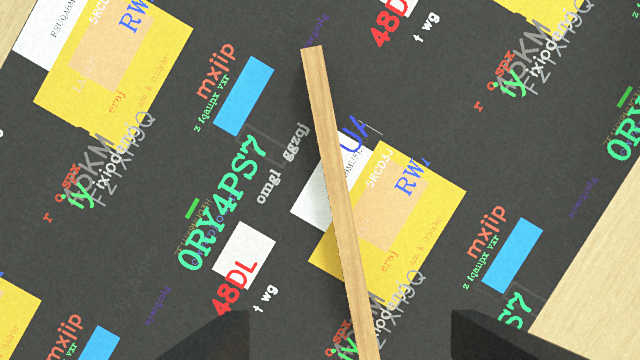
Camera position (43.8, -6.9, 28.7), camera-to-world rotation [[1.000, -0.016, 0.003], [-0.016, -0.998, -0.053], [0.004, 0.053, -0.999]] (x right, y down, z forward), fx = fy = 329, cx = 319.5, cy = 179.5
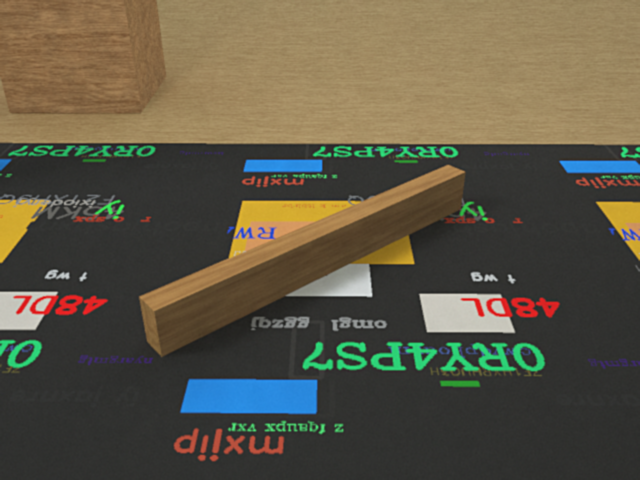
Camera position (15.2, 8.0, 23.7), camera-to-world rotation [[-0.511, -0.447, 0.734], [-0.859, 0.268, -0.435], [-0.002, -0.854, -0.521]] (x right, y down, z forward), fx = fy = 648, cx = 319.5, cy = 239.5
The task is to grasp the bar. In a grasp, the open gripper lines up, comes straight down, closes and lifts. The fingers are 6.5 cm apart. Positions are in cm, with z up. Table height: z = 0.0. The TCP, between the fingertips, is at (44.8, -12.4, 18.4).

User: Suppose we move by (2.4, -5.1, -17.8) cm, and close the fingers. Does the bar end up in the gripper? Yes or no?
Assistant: Yes
